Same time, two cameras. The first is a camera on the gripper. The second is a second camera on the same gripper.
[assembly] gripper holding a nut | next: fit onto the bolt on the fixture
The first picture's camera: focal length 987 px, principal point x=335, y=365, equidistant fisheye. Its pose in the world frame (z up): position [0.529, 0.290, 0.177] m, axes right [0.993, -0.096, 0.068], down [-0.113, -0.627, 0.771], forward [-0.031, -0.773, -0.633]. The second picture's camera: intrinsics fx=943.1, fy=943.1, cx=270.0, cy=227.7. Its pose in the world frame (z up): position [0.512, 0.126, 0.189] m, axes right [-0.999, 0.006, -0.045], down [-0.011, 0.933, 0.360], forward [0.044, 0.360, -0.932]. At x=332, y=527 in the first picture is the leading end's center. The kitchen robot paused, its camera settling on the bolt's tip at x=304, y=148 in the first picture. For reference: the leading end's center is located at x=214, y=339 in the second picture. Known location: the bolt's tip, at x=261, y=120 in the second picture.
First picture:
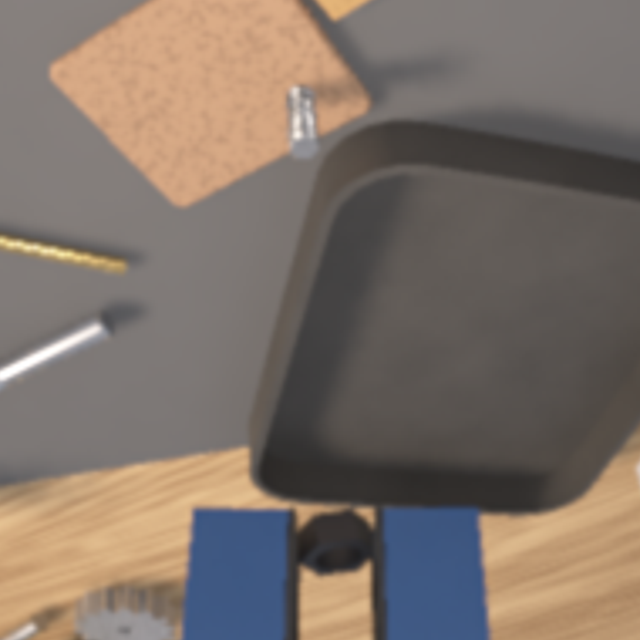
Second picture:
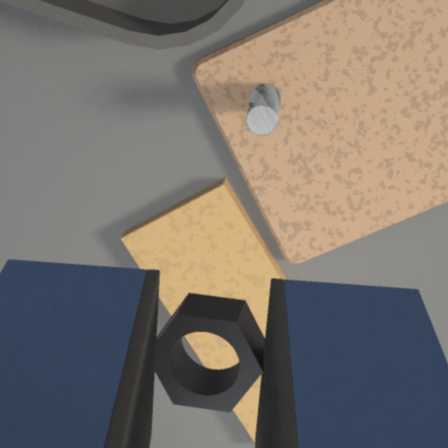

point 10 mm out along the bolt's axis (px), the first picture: x=306, y=180
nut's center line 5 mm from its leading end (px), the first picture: x=338, y=557
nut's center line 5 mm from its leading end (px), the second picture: x=204, y=363
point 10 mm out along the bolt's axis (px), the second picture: x=258, y=135
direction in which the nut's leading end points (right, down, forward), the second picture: [0.14, -0.35, 0.93]
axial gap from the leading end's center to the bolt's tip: 85.2 mm
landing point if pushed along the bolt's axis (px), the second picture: x=261, y=119
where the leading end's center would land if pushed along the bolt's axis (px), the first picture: x=304, y=148
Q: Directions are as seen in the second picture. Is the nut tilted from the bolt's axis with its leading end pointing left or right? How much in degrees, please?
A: right, 5 degrees
